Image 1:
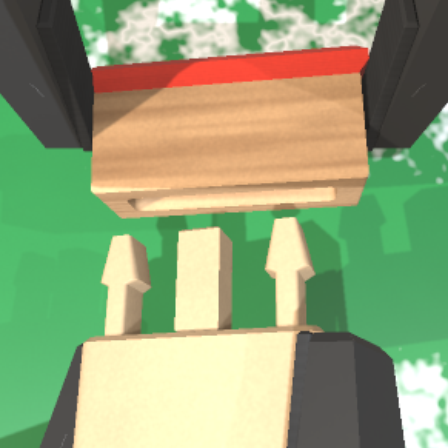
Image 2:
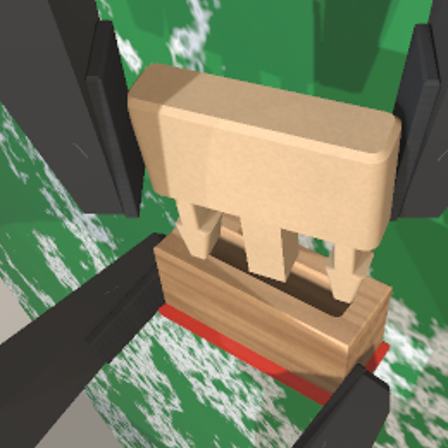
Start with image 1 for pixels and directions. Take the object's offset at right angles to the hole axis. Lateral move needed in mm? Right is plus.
4.9 mm

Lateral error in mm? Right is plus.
-4.9 mm

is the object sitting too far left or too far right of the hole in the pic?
too far left

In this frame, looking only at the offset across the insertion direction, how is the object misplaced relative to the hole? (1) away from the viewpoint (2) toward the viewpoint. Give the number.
2

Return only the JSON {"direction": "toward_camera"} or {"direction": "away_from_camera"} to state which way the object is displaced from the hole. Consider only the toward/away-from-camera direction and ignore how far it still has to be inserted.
{"direction": "toward_camera"}

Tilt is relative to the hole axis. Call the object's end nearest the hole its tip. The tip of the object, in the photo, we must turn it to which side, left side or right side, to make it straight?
left

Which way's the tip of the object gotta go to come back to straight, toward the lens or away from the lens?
Toward

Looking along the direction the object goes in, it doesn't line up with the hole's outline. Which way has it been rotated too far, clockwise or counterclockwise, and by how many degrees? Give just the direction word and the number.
counterclockwise 11

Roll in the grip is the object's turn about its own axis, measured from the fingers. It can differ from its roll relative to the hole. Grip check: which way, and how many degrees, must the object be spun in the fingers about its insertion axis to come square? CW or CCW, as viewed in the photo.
CCW 22°

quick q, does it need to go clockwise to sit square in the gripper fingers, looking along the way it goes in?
no
